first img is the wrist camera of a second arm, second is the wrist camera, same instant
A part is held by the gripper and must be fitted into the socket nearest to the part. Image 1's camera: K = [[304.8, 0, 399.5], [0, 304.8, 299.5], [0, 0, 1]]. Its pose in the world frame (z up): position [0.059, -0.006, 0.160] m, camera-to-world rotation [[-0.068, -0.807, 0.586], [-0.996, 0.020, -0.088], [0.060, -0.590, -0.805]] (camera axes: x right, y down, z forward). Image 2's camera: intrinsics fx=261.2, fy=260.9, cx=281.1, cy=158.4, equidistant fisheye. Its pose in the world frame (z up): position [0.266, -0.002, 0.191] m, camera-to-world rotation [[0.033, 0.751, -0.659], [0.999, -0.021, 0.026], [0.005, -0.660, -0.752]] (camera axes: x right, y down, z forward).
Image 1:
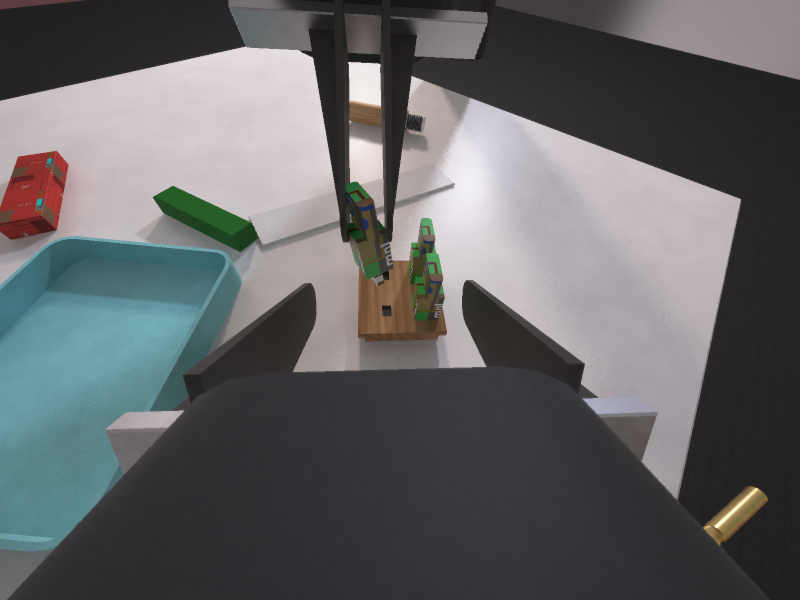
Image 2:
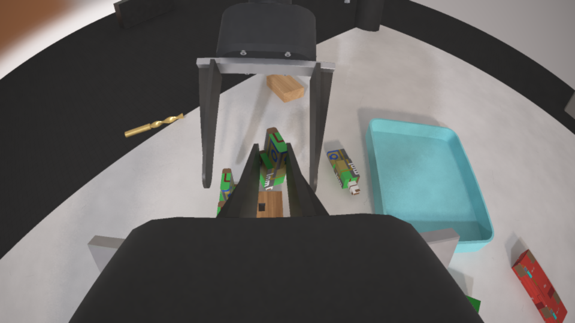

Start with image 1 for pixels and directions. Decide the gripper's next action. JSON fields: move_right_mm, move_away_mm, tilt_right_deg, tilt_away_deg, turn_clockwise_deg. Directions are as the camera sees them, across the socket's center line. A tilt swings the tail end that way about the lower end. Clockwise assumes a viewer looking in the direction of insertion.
{"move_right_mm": 5.5, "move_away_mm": 0.7, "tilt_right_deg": 9, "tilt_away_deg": -3, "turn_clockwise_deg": 24}
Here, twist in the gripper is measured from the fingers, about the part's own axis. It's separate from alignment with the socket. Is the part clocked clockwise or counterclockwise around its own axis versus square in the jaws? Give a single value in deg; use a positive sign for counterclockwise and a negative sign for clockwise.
24
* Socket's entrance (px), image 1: (386, 310)
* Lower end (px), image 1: (377, 281)
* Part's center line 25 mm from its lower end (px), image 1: (369, 243)
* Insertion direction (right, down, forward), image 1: [-0.06, 0.59, 0.81]
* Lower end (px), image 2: (267, 186)
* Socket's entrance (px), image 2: (261, 207)
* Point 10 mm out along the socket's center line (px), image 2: (261, 200)
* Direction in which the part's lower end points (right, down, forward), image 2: [-0.15, 0.61, 0.78]
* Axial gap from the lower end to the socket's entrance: 27.8 mm
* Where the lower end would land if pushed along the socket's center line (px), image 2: (268, 206)
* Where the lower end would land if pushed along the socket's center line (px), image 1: (377, 311)
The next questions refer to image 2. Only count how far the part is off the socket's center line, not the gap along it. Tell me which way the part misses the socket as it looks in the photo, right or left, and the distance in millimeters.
Right, 5.5 millimeters
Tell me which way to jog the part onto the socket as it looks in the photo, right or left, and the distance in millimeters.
Left, 5.5 millimeters
